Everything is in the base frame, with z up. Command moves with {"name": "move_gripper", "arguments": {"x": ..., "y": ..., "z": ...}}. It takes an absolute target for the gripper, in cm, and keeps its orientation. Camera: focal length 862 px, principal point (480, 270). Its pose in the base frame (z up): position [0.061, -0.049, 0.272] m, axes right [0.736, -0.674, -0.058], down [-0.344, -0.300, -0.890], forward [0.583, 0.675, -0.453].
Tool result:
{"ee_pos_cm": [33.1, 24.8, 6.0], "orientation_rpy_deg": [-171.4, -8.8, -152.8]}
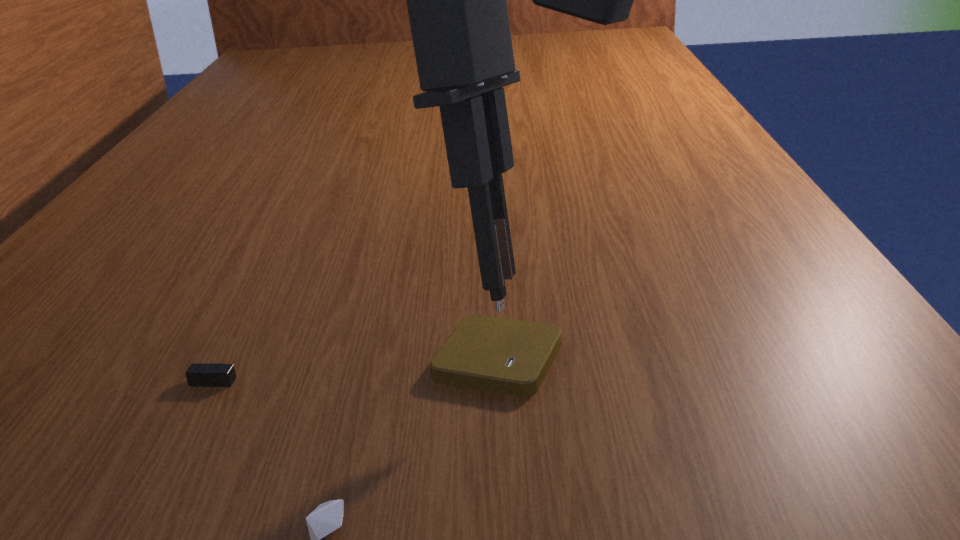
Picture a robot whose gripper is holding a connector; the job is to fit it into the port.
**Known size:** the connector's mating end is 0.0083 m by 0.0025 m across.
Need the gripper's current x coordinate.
33.1
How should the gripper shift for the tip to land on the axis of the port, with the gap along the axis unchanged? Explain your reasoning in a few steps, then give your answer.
Now at [33.1, 24.8, 6.0]
Move by [0.5, 0.0, 0.0]
x: 33.1 + 0.5 = 33.6
y: 24.8 + 0.0 = 24.8
z: 6.0 + 0.0 = 6.0
Answer: {"name": "move_gripper", "arguments": {"x": 33.6, "y": 24.8, "z": 6.0}}
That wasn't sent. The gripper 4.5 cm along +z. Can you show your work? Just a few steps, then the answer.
Now at [33.1, 24.8, 6.0]
Move by [0.0, 0.0, 4.5]
x: 33.1 + 0.0 = 33.1
y: 24.8 + 0.0 = 24.8
z: 6.0 + 4.5 = 10.5
Answer: {"name": "move_gripper", "arguments": {"x": 33.1, "y": 24.8, "z": 10.5}}
